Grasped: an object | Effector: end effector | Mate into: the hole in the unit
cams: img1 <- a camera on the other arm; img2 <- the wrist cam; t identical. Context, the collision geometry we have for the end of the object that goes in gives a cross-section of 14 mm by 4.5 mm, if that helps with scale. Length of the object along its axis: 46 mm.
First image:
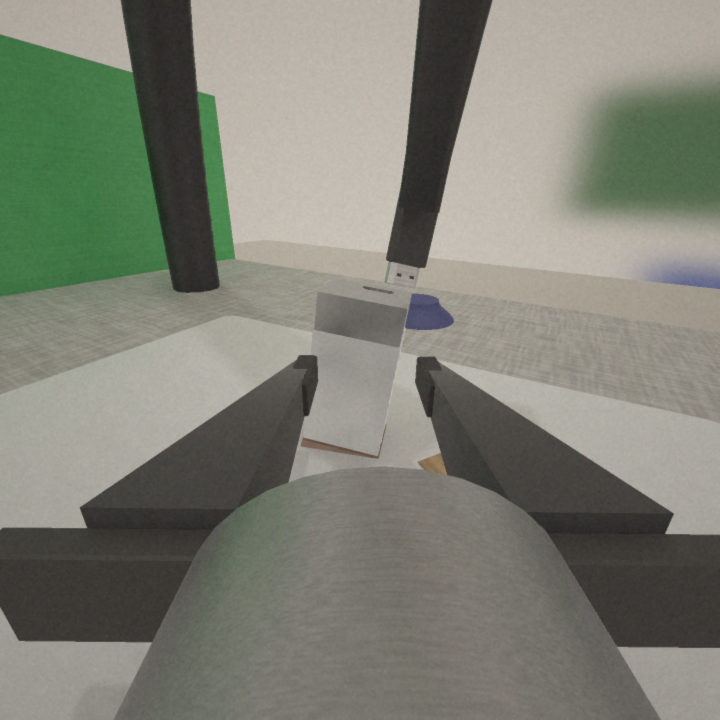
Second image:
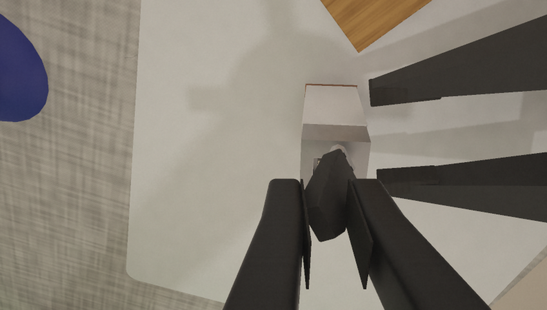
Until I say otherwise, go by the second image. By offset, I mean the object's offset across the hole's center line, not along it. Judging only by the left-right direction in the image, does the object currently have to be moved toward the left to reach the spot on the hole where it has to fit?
Yes
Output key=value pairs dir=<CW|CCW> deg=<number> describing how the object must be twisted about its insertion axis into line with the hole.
dir=CW deg=31
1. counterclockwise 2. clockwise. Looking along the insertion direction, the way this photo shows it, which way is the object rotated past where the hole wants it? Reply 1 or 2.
1
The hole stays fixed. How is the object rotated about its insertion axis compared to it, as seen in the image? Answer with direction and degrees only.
counterclockwise 31 degrees
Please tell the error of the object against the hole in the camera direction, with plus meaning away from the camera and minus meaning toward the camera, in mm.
-9.4 mm
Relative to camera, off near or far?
Near
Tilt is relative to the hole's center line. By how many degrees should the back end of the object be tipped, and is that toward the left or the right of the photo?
13°, toward the right.
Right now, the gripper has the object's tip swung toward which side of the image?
Right
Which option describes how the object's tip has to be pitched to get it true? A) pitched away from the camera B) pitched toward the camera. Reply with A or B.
B
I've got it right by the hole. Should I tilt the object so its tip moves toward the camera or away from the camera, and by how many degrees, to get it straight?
Tip toward the camera, 2°
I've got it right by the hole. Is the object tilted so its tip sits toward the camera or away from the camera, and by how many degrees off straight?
Tip away from the camera, 2°
